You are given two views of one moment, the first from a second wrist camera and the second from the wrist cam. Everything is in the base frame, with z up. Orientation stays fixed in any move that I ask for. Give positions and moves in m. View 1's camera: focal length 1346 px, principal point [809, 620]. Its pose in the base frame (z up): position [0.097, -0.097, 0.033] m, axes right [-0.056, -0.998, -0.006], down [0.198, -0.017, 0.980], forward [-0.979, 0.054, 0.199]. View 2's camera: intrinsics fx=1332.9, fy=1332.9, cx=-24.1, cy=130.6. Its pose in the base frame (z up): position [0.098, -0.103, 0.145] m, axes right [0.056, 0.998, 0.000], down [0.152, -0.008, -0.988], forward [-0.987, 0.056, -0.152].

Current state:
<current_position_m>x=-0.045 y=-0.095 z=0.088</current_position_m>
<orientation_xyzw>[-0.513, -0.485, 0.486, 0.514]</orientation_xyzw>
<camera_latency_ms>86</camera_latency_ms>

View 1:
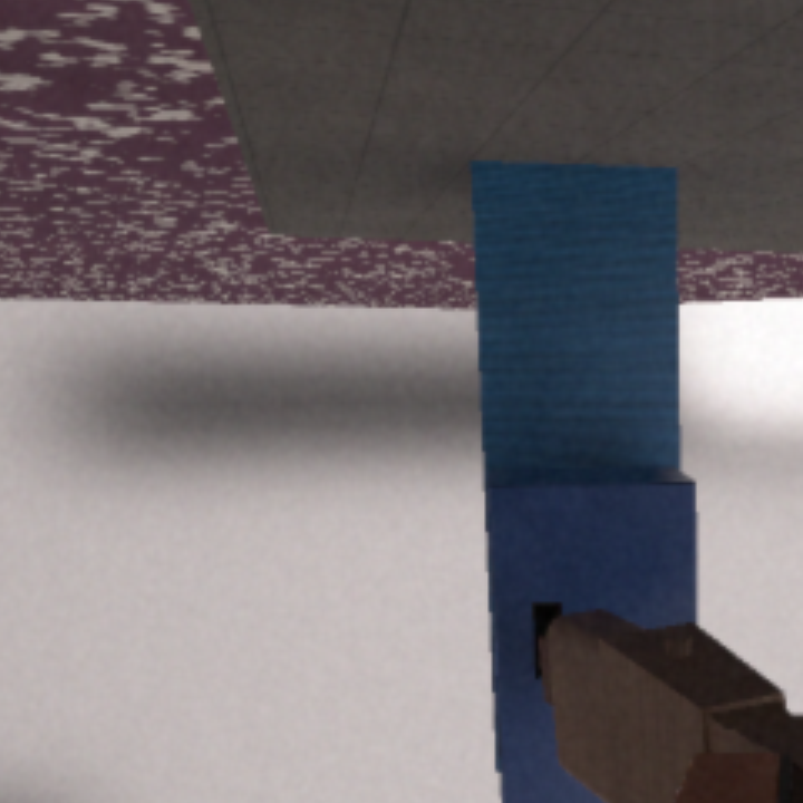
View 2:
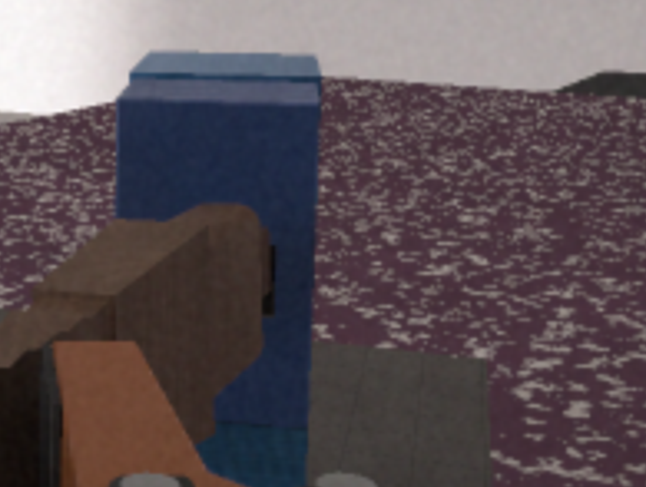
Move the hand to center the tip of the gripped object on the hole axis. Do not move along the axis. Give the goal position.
x=-0.045 y=-0.095 z=0.084
